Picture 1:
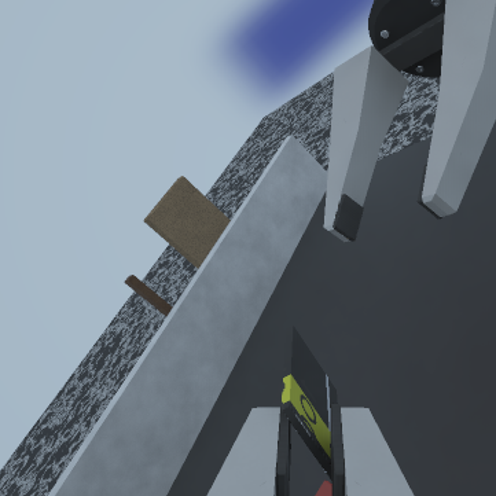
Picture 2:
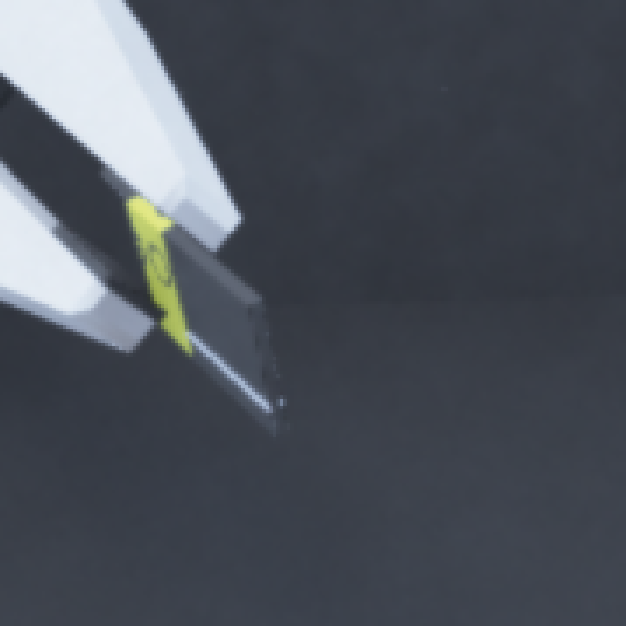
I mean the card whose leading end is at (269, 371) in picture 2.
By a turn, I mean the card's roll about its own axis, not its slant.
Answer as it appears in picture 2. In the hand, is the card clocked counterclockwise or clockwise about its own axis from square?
Clockwise

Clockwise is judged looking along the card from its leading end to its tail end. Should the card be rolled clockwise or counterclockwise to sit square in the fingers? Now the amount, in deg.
30° counterclockwise
